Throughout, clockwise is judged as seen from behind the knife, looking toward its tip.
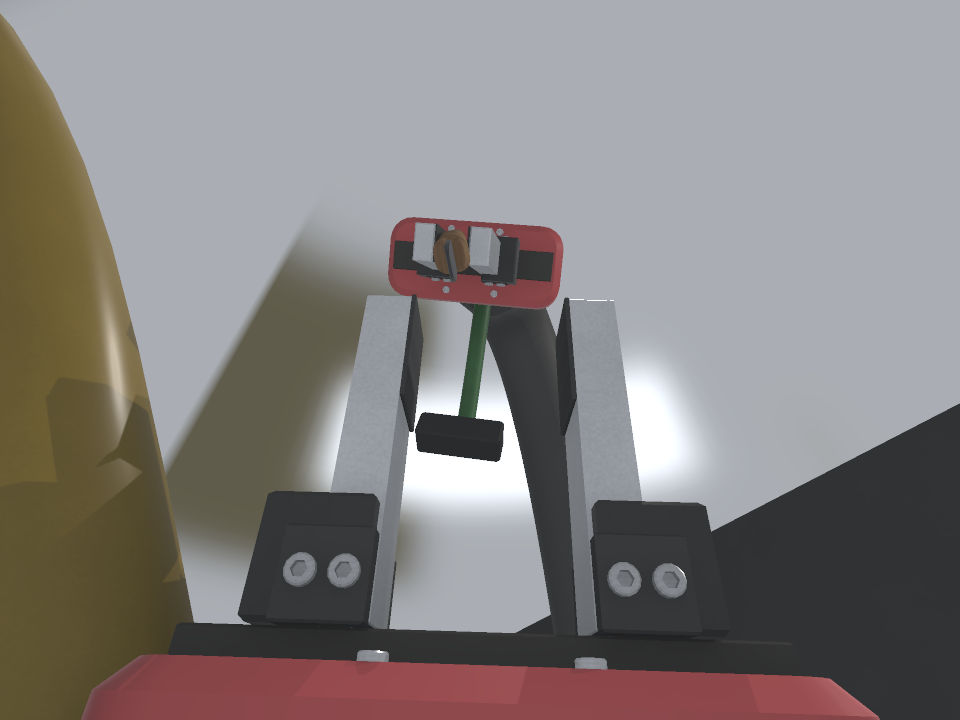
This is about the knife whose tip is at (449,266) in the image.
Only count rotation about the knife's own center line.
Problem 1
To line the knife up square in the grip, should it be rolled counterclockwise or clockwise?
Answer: Counterclockwise
